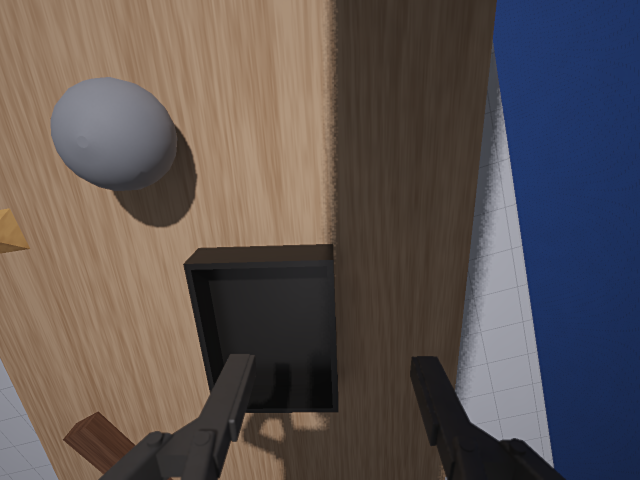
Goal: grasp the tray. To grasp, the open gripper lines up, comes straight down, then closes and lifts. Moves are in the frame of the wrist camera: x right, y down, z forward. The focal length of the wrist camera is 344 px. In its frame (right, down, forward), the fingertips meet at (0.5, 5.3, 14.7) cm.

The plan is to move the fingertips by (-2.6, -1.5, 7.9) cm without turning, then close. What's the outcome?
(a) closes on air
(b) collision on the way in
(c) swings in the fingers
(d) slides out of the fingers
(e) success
e

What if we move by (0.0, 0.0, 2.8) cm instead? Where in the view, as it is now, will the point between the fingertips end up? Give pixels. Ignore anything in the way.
(330, 344)

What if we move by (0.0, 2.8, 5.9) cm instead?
(329, 376)
